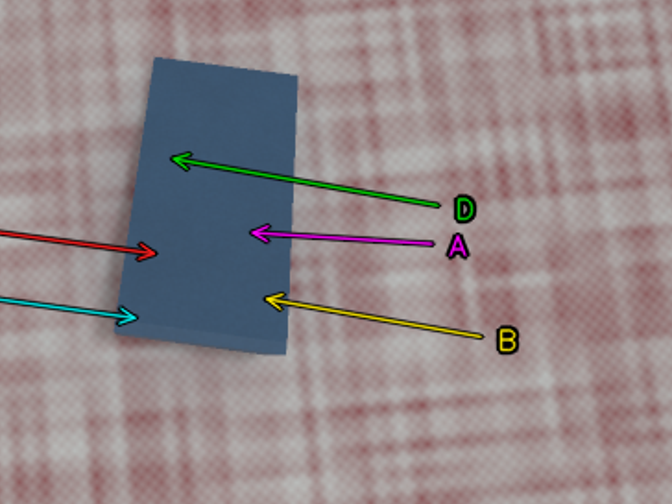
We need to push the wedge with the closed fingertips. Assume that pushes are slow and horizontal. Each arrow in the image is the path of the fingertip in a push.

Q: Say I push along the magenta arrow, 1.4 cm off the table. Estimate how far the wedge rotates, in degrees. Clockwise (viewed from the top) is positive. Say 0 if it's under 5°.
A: 0
